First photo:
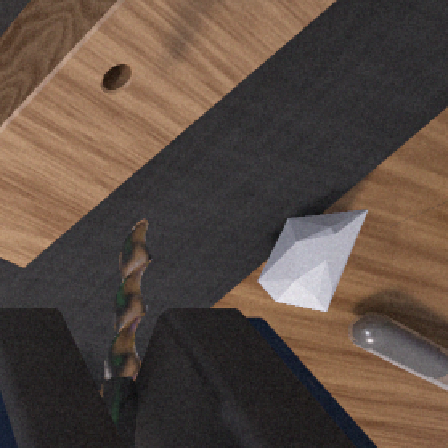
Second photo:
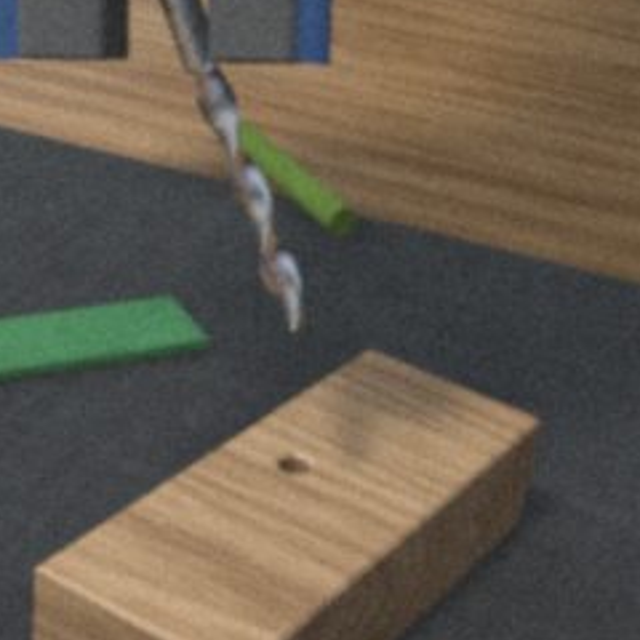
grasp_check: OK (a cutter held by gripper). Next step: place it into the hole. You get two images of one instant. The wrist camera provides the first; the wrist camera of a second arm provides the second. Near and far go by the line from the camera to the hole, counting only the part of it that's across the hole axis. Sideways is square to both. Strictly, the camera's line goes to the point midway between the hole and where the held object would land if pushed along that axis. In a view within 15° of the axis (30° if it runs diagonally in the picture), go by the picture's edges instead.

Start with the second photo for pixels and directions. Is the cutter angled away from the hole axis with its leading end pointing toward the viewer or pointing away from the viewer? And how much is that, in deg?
toward, 5°

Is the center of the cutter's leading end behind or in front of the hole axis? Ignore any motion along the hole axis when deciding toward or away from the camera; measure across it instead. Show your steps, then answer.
The second photo: leading end at [296, 323], hole at [294, 464]
The first photo: leading end at [138, 230], hole at [117, 78]
Let g be the gap along the axis, d the offset away from the second photo's camera, and s the offset to the right in the second photo
s ≈ -2.1 mm
In the second photo it looks 17.8 mm out along the axis: 0.84 g + 0.54 d = 17.8
In the first photo it looks 21.9 mm out along the axis: 0.66 g - 0.55 d + 0.5 s = 21.9
Solving: g = 27.1 mm, d = -9.2 mm
Answer: in front

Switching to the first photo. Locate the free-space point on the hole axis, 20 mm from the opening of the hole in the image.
[160, 154]

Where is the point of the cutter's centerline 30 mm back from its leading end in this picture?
[123, 365]

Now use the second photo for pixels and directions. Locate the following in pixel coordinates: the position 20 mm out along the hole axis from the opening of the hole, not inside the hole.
[311, 340]

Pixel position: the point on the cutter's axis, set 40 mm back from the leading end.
[186, 16]

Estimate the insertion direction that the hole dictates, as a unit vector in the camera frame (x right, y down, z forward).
[-0.09, 0.83, 0.55]

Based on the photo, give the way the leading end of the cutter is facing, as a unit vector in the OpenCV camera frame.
[0.33, 0.84, 0.43]

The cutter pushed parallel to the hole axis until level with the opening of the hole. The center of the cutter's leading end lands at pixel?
[275, 497]

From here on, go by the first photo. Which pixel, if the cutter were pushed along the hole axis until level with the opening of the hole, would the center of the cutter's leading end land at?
[87, 125]
